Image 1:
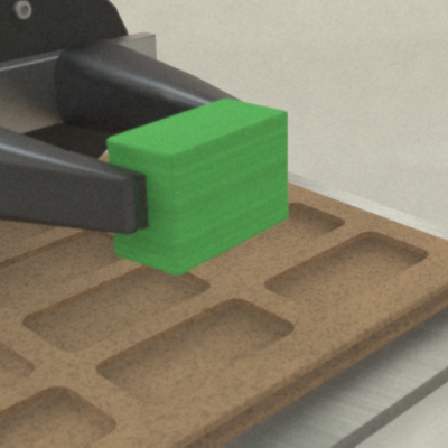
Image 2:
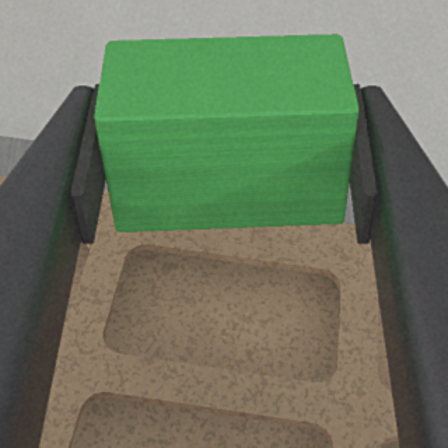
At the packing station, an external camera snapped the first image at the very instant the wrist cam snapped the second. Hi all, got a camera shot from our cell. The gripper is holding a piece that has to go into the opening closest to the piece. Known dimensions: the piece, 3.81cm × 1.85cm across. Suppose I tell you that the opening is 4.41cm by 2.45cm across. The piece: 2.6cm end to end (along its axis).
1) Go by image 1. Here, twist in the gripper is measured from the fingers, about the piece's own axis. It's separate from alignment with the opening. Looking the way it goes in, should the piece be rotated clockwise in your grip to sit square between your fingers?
Yes

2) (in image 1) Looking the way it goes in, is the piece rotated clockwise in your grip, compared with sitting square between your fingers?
No

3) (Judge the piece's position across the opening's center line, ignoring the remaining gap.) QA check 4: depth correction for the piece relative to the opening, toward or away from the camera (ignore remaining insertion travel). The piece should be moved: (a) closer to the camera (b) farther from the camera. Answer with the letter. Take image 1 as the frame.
b

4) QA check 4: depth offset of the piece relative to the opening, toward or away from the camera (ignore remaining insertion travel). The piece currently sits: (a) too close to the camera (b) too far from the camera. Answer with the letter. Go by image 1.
a

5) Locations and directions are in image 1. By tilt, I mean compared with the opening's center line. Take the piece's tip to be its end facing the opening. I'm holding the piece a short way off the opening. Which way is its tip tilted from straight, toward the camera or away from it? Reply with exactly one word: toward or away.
toward

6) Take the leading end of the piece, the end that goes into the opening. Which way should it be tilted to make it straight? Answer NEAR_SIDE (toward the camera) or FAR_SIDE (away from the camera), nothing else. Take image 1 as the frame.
FAR_SIDE

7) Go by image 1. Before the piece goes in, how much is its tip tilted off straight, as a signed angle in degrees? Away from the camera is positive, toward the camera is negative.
-2.0°

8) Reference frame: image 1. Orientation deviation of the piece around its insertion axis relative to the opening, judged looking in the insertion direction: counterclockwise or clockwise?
counterclockwise

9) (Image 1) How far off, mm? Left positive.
-4 mm

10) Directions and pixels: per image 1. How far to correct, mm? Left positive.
4 mm

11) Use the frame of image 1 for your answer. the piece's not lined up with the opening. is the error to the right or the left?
to the right

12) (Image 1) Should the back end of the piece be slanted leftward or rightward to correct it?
It should be slanted leftward.

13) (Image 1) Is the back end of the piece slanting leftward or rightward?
It slants rightward.
